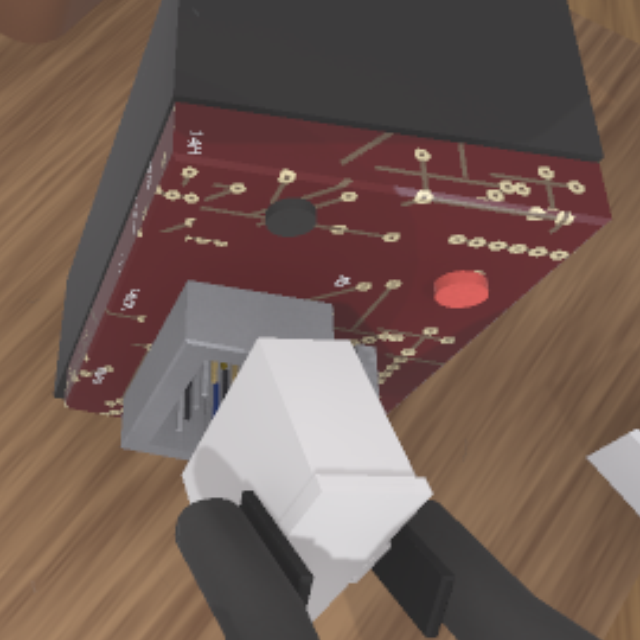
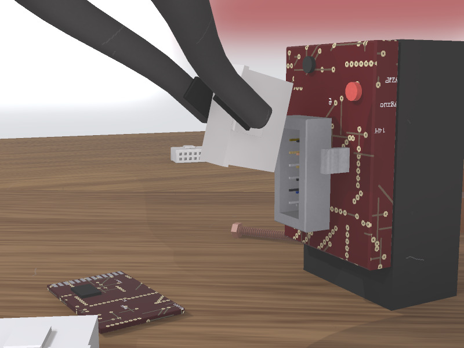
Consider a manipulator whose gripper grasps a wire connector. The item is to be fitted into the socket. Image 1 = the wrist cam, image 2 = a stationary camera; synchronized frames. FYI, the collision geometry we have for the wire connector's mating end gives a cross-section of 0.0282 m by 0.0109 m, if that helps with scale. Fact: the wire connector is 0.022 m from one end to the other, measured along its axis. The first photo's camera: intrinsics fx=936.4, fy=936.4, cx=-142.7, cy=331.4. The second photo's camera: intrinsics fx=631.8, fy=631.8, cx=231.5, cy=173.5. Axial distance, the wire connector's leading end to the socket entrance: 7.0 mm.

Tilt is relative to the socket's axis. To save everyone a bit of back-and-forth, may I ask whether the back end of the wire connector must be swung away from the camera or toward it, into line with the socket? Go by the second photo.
Away

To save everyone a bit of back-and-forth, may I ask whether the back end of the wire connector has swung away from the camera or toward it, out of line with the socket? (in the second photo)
Toward

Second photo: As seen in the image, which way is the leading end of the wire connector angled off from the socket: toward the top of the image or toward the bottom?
bottom

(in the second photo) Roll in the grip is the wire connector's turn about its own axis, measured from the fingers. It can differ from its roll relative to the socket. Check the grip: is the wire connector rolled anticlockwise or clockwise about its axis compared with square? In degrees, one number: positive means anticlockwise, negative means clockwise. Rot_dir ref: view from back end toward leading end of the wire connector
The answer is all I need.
-3

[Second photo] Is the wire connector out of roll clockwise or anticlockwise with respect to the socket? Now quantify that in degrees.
Clockwise, 3 degrees

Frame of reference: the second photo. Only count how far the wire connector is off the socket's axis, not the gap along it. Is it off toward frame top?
Yes

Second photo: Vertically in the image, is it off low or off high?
High

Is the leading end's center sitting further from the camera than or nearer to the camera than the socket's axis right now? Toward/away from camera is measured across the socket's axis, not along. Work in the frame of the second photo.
Nearer

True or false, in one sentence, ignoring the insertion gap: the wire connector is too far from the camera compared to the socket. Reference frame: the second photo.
False, it is not too far from the camera.
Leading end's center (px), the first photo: (258, 411)
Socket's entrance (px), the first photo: (214, 413)
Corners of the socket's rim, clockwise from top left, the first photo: (205, 359), (294, 375), (222, 458), (148, 444)
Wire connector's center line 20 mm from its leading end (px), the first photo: (310, 552)
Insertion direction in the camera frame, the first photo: [0.20, -0.85, 0.48]
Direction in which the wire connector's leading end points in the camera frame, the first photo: [-0.01, -0.74, 0.67]
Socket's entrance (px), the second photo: (289, 172)
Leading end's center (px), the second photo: (272, 126)
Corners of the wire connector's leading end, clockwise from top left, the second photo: (270, 81), (294, 83), (274, 172), (251, 166)
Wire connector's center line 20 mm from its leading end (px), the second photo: (225, 114)
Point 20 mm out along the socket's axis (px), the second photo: (235, 177)
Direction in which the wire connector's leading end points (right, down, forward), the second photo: [0.74, 0.12, 0.66]
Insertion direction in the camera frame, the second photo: [0.88, -0.08, 0.46]
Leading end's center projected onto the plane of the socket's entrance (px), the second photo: (290, 125)
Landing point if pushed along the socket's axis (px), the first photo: (257, 363)

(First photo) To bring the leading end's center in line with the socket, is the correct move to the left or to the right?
Left
